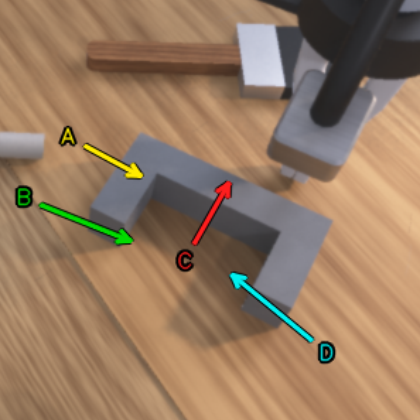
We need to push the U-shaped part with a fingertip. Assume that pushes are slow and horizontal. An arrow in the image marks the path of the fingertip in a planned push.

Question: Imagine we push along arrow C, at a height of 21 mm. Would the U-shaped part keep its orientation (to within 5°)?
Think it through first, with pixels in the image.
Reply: The push goes from (194, 243) to (228, 183).
In the image, it goes mostly up.
The center of mass is at (211, 216). Projected to the push's height, it's at (214, 209).
The push's line passes through the center of mass.
Pushing up, through the center of mass, slides it with almost no turn.
Answer: Yes
